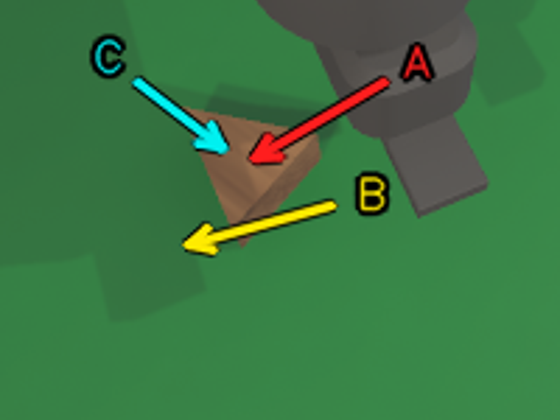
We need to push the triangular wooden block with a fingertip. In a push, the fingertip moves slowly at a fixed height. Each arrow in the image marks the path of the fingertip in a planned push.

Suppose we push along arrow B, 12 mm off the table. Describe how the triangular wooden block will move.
It slides, and turns clockwise by about 25° (seen from above).
